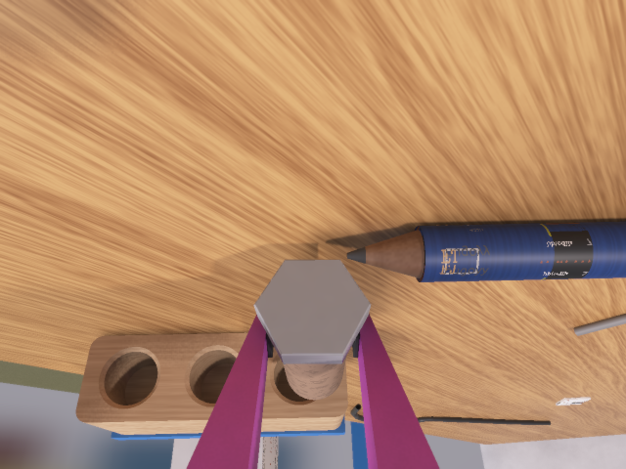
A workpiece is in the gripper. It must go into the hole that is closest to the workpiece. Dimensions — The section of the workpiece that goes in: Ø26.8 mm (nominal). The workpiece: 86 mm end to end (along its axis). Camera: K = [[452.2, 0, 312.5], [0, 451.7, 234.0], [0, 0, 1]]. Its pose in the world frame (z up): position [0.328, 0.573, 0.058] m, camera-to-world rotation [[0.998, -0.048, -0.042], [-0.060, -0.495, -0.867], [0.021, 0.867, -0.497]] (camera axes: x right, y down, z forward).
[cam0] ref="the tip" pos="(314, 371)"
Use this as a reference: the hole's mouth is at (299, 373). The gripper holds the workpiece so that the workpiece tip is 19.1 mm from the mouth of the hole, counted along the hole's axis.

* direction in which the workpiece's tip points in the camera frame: [0.01, 0.50, 0.86]
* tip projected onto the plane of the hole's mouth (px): (314, 379)
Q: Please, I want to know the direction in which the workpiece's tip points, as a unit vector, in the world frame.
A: [-0.05, -1.00, 0.01]
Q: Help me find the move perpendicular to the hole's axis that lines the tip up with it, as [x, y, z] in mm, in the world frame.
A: [-7.5, 0.5, -3.5]
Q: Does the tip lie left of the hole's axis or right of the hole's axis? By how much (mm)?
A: right, 8 mm
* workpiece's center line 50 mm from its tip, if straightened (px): (315, 340)
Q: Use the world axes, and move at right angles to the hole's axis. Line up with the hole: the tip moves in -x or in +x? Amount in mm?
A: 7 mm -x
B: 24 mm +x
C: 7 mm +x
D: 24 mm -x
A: A
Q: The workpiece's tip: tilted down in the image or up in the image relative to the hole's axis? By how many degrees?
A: 0°
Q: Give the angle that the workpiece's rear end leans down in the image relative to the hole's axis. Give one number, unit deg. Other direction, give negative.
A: 0
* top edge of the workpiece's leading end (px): (314, 347)
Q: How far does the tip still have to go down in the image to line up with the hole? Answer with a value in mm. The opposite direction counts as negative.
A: -3
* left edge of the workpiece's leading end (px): (290, 371)
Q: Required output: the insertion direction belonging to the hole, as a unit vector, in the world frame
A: [-0.06, -1.00, 0.00]
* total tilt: 1°
